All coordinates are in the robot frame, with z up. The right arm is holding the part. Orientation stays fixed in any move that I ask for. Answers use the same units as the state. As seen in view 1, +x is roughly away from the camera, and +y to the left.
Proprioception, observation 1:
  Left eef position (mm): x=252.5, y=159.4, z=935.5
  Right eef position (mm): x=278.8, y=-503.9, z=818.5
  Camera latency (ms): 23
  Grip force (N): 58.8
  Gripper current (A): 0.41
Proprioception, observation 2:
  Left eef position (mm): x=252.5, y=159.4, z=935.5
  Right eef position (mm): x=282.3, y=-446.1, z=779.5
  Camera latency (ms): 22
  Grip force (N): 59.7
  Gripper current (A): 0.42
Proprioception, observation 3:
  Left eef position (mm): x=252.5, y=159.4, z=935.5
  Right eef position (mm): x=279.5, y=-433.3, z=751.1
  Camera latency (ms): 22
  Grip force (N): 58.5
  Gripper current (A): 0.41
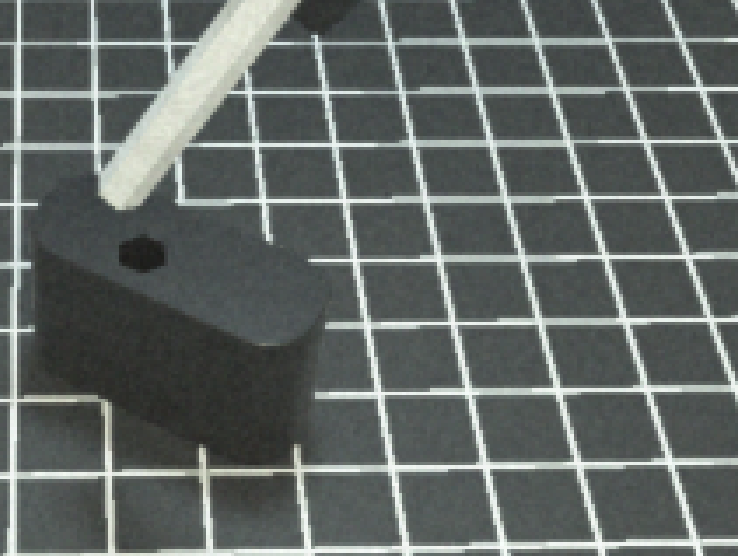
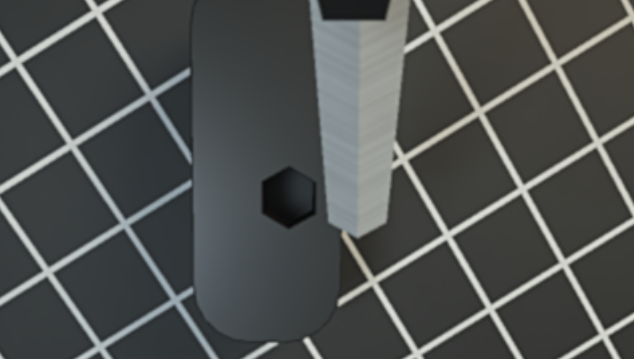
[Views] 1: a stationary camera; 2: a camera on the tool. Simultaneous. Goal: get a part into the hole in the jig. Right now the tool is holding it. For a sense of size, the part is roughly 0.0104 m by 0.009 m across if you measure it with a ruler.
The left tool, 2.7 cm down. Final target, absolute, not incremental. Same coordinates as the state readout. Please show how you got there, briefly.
Now at x=252.5, y=159.4, z=935.5
Move by x=0.0, y=0.0, z=-27.0
x: 252.5 + 0.0 = 252.5
y: 159.4 + 0.0 = 159.4
z: 935.5 - 27.0 = 908.5
So: x=252.5, y=159.4, z=908.5

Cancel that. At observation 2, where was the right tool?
x=282.3, y=-446.1, z=779.5
